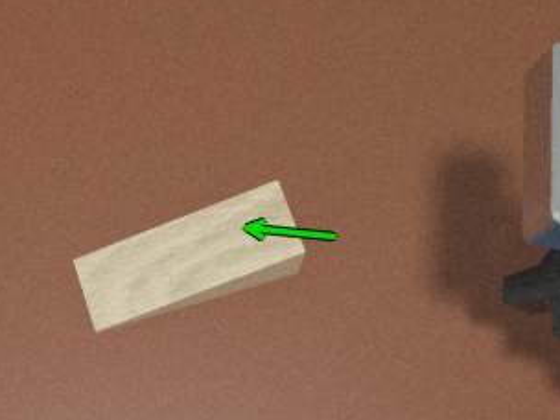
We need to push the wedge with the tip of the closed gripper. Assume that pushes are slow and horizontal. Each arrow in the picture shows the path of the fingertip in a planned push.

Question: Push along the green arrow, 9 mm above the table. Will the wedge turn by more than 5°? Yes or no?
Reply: Yes

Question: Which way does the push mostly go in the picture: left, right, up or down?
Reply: left
